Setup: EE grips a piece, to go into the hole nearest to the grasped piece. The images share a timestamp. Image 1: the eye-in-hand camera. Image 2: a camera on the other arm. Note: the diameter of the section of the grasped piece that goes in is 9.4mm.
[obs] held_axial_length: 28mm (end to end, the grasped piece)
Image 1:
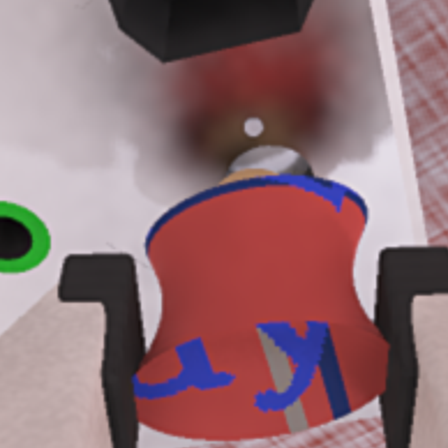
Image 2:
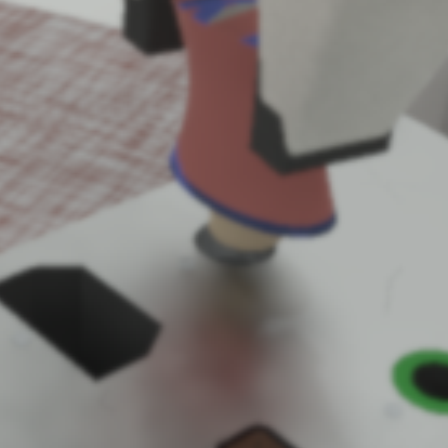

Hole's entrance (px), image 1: (270, 183)
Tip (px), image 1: (254, 202)
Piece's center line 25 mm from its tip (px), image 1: (258, 360)
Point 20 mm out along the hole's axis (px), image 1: (275, 304)
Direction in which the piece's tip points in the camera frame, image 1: [0.00, -0.57, 0.82]
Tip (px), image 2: (248, 228)
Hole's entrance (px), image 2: (235, 241)
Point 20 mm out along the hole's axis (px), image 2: (250, 93)
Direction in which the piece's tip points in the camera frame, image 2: [0.00, 0.74, 0.68]
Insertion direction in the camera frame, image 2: [-0.04, 0.75, 0.66]
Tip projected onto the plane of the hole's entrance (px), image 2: (246, 249)
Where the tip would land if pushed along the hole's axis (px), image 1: (253, 186)

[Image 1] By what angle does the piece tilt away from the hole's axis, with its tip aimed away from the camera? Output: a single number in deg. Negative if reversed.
2

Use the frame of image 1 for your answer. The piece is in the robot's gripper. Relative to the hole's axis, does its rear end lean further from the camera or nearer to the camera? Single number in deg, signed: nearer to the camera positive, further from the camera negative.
2

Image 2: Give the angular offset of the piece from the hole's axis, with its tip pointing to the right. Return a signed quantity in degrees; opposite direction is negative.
2

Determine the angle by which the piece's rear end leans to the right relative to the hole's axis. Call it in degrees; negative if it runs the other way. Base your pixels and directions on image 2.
-2
